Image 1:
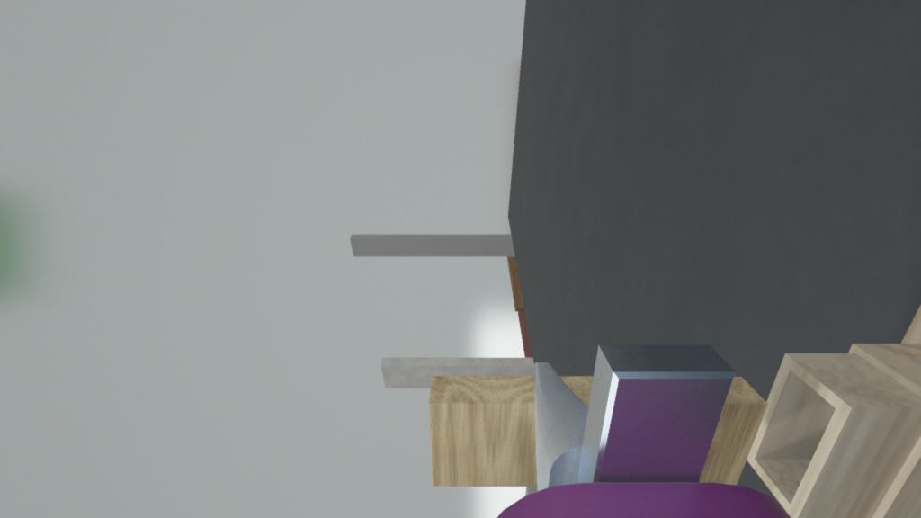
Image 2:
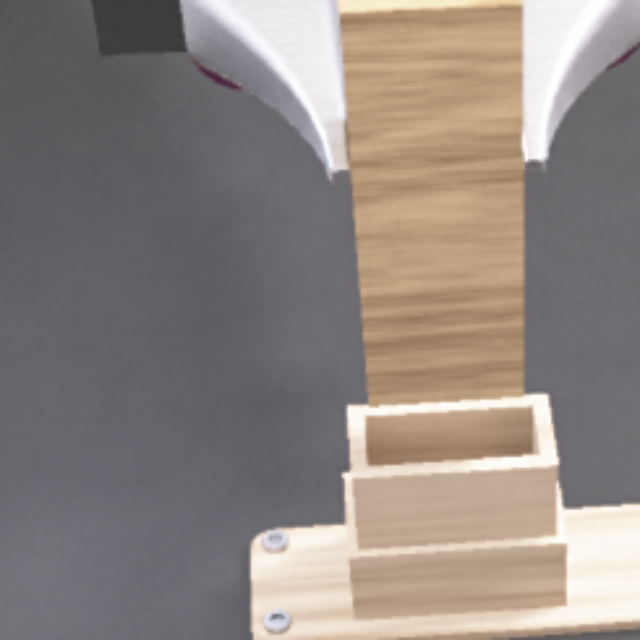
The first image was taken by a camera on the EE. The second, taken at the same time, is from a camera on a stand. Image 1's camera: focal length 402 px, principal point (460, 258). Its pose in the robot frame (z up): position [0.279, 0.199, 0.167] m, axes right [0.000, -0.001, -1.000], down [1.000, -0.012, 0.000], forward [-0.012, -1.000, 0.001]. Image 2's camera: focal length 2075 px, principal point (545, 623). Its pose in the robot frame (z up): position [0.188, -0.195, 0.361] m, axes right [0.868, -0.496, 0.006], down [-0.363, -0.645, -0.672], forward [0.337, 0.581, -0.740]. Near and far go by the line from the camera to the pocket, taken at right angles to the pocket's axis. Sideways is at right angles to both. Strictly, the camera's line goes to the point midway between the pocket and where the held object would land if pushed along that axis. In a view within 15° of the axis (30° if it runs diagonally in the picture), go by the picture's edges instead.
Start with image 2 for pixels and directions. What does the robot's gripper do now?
It's lined up and straight, so slide it straight in.
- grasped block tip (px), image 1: (739, 432)
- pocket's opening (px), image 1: (790, 436)
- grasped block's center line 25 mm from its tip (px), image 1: (651, 432)
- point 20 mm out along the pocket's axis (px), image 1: (719, 436)
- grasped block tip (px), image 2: (444, 385)
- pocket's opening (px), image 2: (451, 435)
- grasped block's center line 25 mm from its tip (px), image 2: (441, 285)
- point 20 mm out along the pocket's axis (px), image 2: (448, 360)
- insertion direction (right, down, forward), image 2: [-0.01, 0.67, 0.74]
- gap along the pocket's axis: 14 mm
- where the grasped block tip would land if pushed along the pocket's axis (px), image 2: (446, 438)
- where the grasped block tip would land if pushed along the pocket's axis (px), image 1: (789, 432)
